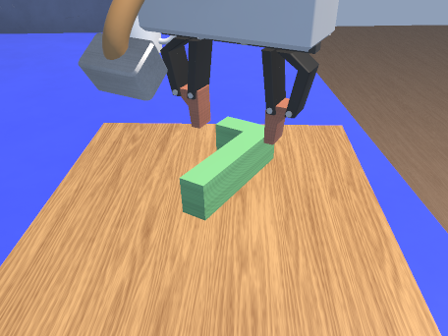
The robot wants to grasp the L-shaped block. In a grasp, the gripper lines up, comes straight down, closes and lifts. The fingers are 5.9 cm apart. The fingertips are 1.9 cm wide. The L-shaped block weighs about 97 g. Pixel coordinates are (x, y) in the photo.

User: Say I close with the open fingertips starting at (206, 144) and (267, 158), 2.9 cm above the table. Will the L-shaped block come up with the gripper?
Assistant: Yes.
